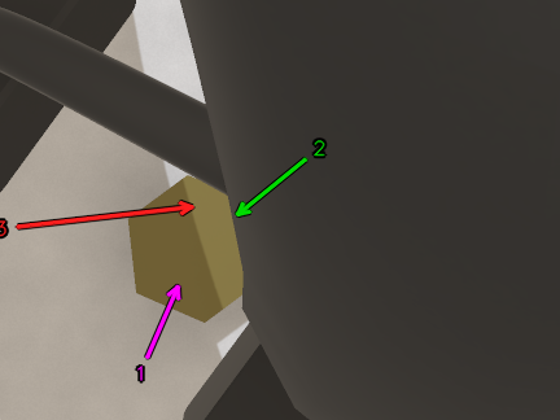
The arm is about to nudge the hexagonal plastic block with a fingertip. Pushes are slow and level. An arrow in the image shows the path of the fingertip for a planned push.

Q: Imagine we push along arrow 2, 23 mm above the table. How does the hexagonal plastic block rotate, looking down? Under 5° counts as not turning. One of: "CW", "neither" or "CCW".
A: neither
